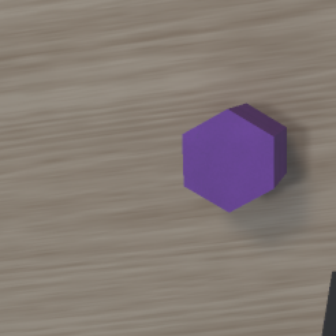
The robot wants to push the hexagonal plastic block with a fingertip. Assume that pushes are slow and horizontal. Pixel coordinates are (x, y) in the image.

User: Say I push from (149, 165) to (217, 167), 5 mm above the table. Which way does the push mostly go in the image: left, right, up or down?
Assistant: right

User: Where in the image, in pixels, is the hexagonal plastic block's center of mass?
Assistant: (238, 155)

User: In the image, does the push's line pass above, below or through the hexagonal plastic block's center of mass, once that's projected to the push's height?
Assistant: Below it

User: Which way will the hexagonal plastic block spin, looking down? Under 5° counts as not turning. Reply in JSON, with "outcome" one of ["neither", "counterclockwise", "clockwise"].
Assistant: {"outcome": "counterclockwise"}
